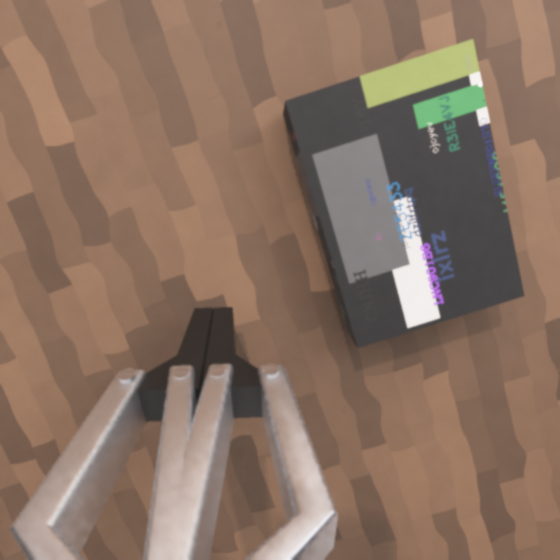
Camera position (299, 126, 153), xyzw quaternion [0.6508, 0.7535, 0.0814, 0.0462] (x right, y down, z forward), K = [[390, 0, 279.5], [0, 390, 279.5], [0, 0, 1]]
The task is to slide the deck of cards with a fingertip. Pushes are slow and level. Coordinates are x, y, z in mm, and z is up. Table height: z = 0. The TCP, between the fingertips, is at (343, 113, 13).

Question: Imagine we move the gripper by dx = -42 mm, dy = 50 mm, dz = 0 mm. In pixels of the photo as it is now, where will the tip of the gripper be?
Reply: (368, 229)

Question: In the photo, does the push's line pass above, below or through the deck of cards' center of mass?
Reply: Through it

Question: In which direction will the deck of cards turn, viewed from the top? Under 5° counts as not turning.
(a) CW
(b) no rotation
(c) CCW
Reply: b

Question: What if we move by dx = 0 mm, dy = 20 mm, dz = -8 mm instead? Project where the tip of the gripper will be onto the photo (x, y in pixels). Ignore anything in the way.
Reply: (267, 322)
